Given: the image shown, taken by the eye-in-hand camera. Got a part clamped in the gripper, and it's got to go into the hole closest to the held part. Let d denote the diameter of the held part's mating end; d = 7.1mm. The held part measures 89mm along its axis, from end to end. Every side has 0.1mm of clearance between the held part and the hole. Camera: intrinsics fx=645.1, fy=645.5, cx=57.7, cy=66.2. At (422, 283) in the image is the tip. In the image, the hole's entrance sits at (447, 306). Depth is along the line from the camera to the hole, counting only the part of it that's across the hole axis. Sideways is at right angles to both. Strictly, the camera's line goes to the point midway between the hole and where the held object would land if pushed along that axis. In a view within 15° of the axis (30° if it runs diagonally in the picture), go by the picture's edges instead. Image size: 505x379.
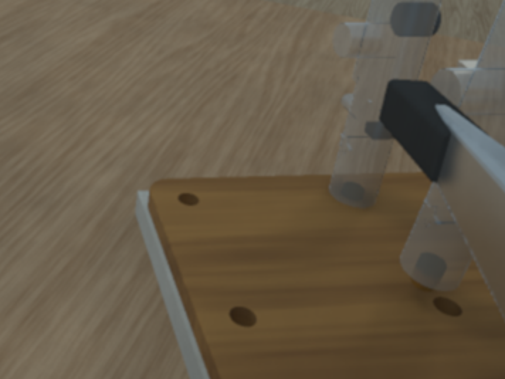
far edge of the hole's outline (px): (449, 299)
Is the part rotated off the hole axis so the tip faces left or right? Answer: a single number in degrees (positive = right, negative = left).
-4
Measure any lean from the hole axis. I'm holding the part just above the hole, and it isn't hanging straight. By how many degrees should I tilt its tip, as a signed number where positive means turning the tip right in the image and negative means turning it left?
4°
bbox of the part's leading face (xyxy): [411, 275, 434, 291]
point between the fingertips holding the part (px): (480, 106)
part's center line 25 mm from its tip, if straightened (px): (447, 213)
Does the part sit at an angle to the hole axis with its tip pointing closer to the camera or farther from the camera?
farther
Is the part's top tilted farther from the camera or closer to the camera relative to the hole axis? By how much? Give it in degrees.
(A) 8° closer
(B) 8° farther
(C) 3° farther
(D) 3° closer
D
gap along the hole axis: 3 mm
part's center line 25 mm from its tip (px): (453, 219)
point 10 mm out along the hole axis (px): (457, 279)
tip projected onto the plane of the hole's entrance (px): (420, 290)
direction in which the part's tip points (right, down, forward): [-0.05, 0.87, 0.50]
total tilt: 5°
